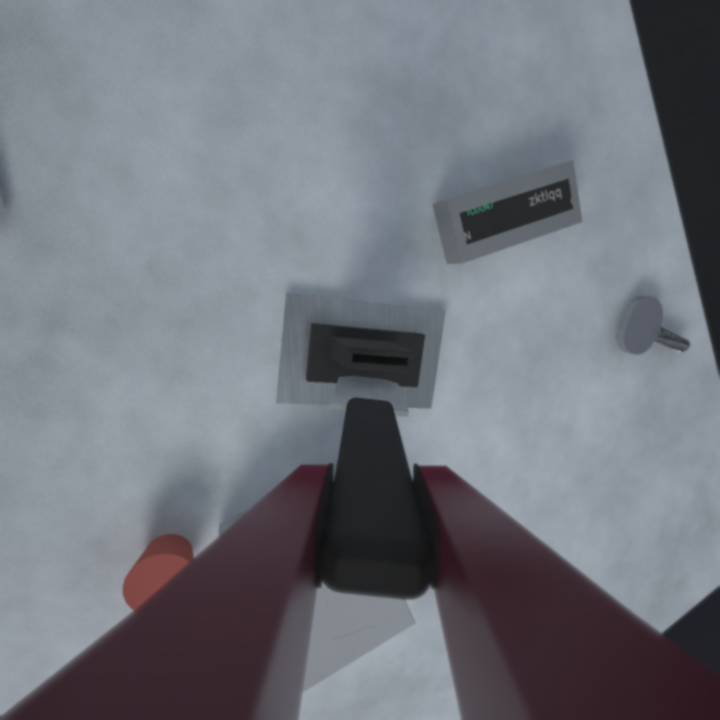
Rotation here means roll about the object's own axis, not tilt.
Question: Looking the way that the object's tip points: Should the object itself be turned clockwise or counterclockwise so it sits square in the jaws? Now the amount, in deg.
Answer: Counterclockwise, 6 deg

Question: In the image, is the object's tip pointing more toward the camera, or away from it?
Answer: Away
